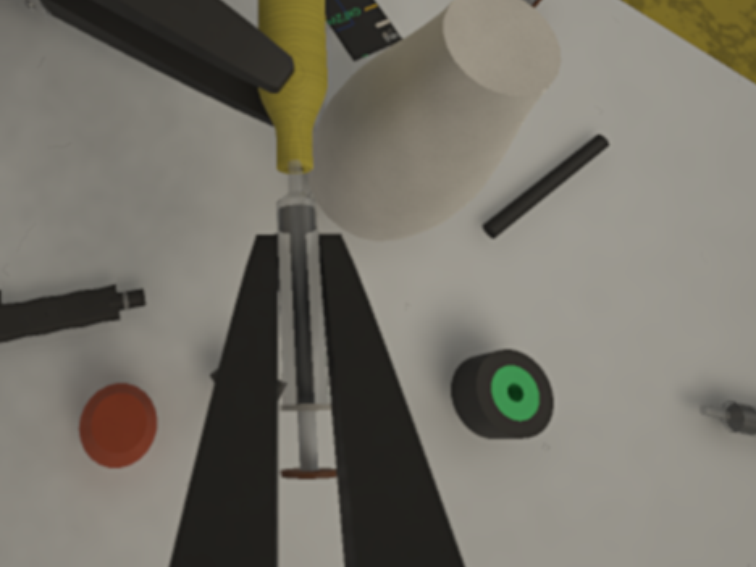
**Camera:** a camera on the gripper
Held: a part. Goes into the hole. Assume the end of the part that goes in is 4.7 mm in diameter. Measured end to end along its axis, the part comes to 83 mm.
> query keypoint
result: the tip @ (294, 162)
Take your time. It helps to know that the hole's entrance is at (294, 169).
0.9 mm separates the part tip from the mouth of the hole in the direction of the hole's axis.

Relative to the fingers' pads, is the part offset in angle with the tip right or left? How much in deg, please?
1 degree left
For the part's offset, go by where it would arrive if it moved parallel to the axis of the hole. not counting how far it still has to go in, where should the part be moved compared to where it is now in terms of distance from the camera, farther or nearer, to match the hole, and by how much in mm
farther, 10.2 mm
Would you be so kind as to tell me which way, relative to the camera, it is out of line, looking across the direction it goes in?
Toward the camera
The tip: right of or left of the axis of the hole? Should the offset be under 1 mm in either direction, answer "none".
none
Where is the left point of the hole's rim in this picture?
(285, 169)
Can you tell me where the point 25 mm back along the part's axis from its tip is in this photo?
(298, 245)
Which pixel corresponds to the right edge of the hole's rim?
(304, 169)
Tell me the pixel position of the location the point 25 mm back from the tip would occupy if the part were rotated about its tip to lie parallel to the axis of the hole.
(296, 245)
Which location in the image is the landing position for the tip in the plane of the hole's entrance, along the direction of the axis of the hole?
(294, 159)
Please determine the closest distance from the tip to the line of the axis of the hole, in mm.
10.2
